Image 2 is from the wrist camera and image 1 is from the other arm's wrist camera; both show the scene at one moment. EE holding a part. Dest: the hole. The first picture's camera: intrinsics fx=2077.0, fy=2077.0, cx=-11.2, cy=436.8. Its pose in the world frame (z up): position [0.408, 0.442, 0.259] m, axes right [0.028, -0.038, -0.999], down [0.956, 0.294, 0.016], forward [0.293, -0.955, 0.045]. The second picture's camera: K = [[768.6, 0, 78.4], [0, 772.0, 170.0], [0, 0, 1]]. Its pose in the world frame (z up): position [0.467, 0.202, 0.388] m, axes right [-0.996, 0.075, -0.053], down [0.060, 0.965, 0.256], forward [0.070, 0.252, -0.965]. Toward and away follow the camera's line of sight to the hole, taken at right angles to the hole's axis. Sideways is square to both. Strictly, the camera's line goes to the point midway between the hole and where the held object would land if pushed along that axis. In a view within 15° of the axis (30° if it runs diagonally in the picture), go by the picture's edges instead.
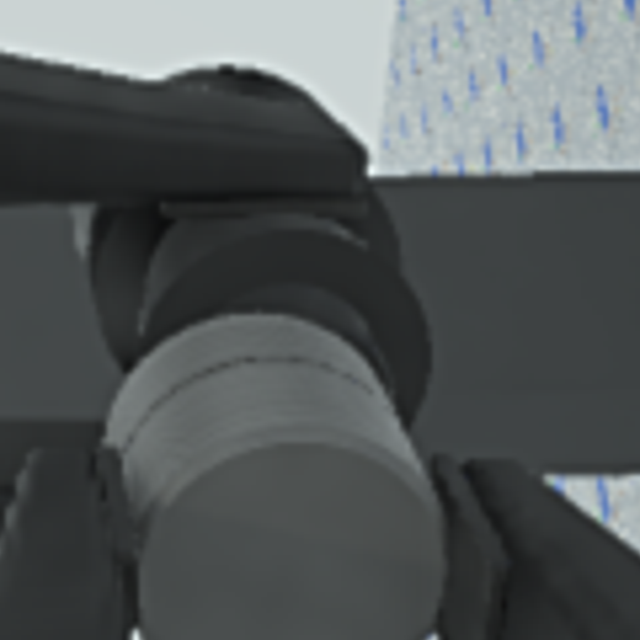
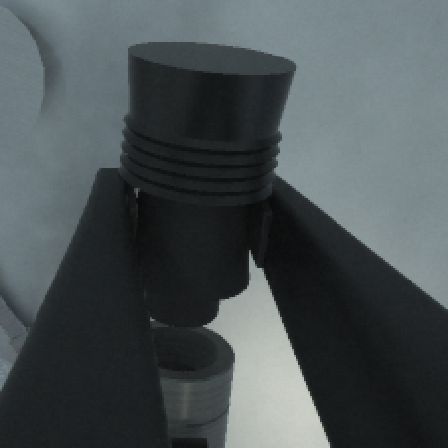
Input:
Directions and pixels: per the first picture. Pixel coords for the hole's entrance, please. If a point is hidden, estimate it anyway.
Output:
(247, 447)

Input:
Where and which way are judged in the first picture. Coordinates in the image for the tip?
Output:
(299, 411)

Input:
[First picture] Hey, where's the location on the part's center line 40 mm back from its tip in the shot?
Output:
(232, 246)

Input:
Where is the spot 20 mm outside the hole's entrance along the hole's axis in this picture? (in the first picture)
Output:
(219, 358)

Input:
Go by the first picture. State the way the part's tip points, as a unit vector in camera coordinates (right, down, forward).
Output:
[0.04, 0.43, -0.90]

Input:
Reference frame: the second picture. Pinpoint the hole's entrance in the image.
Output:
(176, 347)

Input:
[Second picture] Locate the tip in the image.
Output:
(178, 308)

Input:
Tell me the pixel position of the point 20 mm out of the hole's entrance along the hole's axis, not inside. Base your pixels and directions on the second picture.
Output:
(183, 257)

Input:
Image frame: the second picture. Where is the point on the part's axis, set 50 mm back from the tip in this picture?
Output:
(209, 70)

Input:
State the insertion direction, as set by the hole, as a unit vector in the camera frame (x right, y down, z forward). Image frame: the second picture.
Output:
[-0.04, 0.95, 0.31]

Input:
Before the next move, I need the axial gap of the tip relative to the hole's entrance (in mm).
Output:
6.2 mm

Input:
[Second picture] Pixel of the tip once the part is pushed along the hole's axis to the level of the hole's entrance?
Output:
(176, 334)

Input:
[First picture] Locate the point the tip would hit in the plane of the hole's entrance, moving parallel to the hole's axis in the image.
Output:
(311, 441)

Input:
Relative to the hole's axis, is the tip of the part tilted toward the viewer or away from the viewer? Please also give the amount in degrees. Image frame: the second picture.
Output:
away, 1°

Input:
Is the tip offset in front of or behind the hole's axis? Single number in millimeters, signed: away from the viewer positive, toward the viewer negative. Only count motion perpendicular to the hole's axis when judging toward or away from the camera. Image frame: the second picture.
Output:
5.2

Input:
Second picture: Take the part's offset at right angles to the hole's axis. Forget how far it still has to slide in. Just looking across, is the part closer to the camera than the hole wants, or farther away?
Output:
farther away

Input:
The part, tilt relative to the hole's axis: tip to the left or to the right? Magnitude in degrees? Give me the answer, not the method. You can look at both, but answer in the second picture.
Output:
left, 2°

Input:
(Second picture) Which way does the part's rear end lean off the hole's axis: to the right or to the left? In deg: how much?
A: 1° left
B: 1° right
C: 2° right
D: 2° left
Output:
C

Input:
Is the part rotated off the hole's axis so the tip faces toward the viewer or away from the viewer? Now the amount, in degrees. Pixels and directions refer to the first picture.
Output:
away, 2°
